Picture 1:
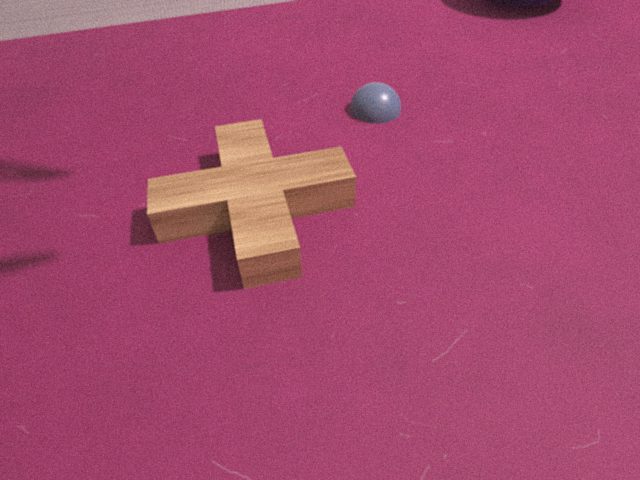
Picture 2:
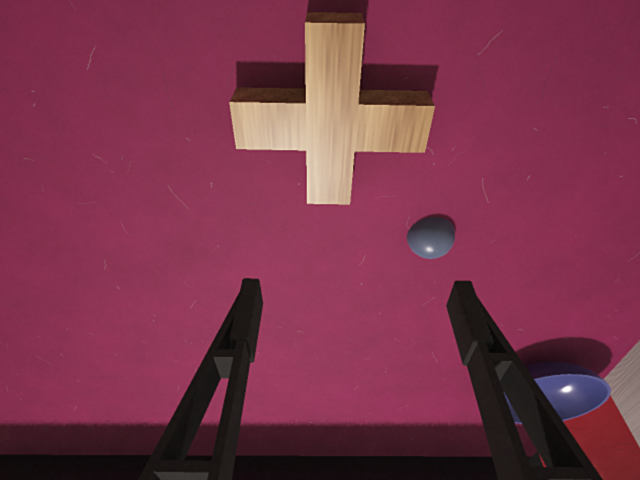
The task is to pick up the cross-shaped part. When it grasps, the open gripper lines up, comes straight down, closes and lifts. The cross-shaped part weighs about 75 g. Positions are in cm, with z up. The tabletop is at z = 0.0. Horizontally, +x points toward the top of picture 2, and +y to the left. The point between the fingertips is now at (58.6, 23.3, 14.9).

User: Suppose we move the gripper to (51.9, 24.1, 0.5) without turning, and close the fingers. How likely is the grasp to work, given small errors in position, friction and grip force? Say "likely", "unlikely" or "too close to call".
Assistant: too close to call

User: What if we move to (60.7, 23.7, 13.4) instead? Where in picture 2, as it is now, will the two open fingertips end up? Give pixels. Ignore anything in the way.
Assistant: (249, 211) and (441, 213)

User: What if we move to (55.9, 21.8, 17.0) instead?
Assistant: (304, 390) and (489, 393)

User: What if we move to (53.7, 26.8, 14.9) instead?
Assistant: (188, 365) and (337, 367)

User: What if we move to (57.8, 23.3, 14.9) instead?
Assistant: (264, 305) and (444, 307)
